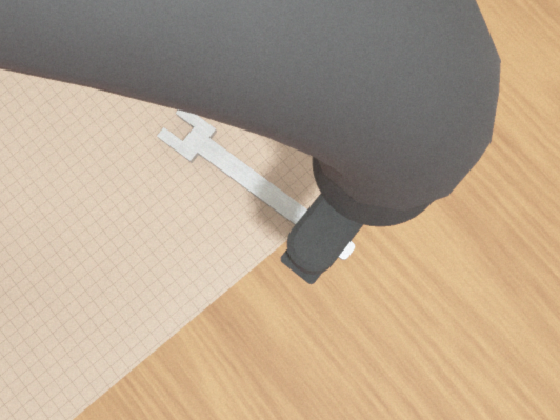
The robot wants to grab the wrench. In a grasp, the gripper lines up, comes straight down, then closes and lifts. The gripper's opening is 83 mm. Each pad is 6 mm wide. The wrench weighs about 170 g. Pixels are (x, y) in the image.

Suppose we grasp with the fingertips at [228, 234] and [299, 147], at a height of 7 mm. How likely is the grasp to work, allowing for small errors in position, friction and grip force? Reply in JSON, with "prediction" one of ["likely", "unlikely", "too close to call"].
{"prediction": "too close to call"}
